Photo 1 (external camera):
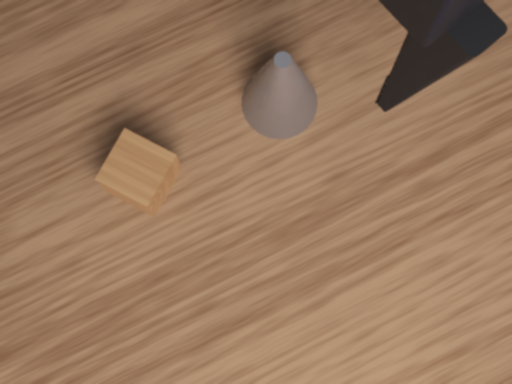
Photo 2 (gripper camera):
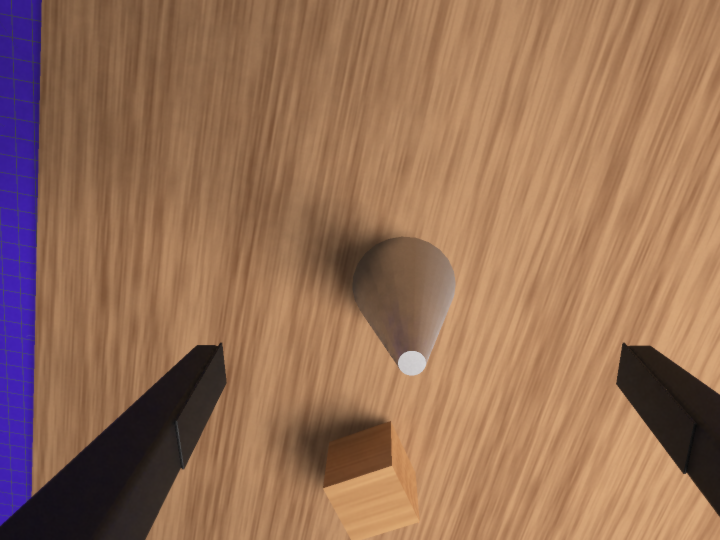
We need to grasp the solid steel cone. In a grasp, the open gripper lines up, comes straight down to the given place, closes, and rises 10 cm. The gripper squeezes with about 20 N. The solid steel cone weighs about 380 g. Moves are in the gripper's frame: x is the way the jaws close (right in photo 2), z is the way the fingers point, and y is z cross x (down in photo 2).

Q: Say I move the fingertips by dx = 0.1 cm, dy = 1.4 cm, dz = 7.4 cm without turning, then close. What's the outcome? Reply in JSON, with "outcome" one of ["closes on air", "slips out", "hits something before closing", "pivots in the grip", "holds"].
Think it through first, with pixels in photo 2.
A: Open fingertips: (278, 304) and (543, 303)
Their height above the table: 2.7 cm
Way in: clear.
The fingers overlap it by 4.3 cm from their tips.
Width at the pads: 3.1 cm
Once gripped, the pads press on it about 15° from head-on.
Weight: about 380 g
Center of mass: (405, 305), 0.3 cm horizontally from the middle of where it's gripped
The pads can hold that.
Answer: {"outcome": "holds"}

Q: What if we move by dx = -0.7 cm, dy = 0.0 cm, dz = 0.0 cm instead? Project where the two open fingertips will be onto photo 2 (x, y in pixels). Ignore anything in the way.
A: (200, 362) and (593, 363)

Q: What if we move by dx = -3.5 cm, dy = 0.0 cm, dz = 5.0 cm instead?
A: (163, 294) and (460, 293)

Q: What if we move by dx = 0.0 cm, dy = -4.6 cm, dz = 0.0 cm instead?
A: (206, 197) and (645, 193)
